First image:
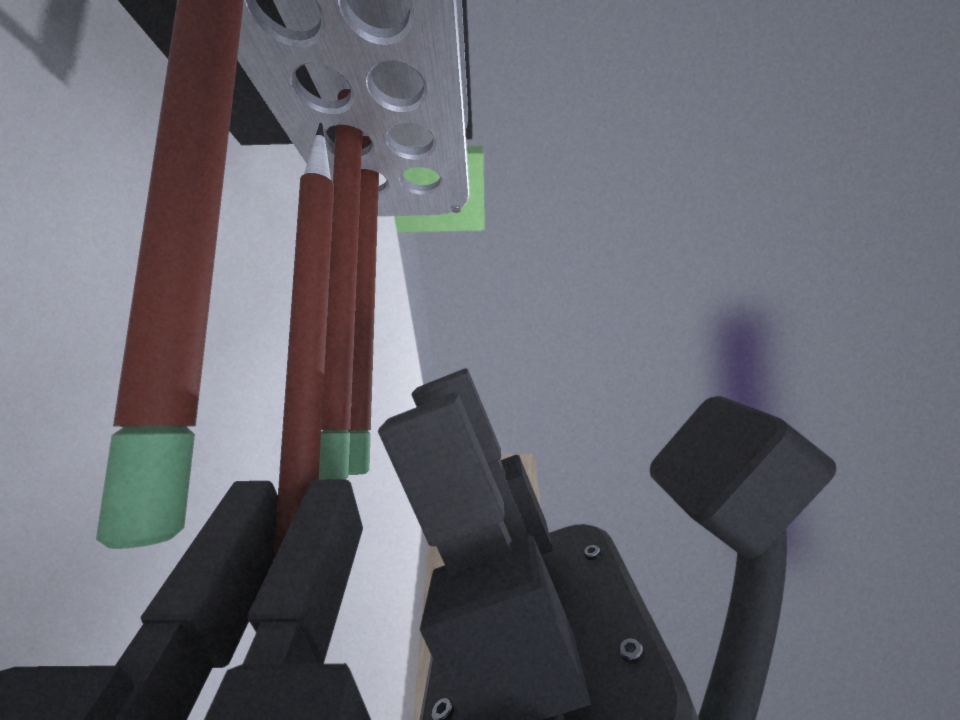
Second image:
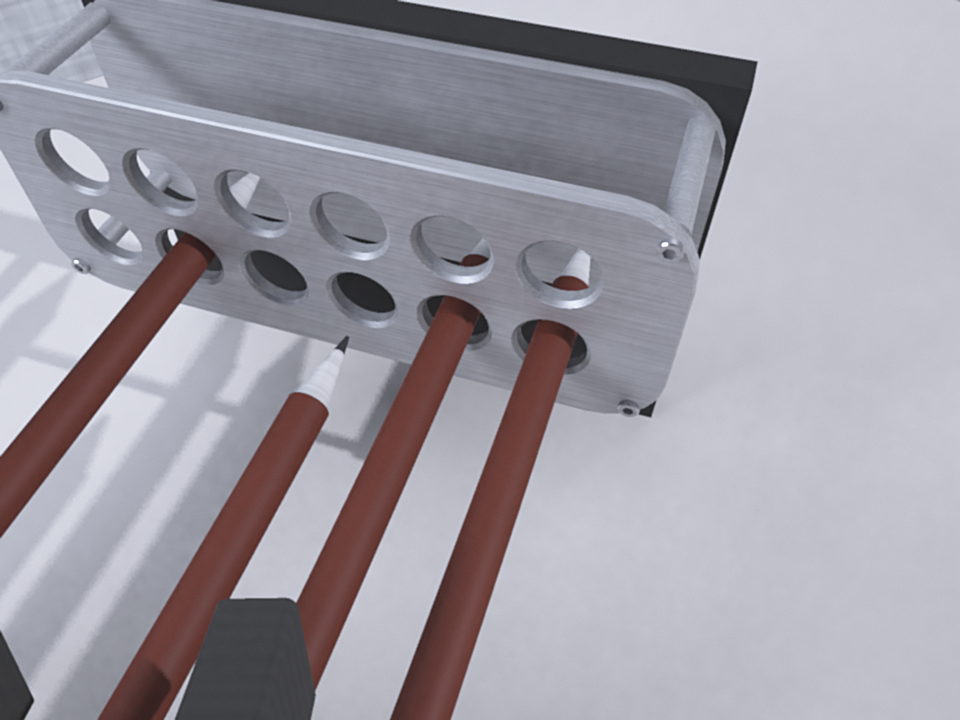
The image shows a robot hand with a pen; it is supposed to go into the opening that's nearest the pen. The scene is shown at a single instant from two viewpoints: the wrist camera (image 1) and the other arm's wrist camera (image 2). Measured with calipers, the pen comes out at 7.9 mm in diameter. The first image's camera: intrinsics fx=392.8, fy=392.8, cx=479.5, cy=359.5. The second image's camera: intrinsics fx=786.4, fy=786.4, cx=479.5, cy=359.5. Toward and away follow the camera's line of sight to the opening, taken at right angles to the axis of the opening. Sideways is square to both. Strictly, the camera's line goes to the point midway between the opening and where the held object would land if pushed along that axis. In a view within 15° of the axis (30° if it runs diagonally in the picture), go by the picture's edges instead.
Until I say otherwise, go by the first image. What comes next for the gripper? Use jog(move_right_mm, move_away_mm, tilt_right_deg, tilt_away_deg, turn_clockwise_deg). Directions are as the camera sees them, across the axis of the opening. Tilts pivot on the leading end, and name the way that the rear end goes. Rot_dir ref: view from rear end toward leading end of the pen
jog(0.0, -1.1, 0, 0, 0)
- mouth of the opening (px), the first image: [323, 90]
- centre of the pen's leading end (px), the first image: [320, 123]
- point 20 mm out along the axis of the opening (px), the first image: [318, 159]
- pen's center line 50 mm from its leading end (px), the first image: [309, 310]
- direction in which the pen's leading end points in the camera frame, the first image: [-0.02, -0.98, 0.18]
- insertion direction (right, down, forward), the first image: [-0.02, -0.98, 0.18]
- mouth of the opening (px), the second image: [361, 300]
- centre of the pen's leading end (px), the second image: [347, 337]
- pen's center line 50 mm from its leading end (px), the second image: [212, 575]
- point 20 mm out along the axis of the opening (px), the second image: [317, 377]
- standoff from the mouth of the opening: 9.1 mm
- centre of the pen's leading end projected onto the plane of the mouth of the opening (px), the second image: [366, 303]
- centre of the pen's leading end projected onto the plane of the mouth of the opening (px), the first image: [322, 93]
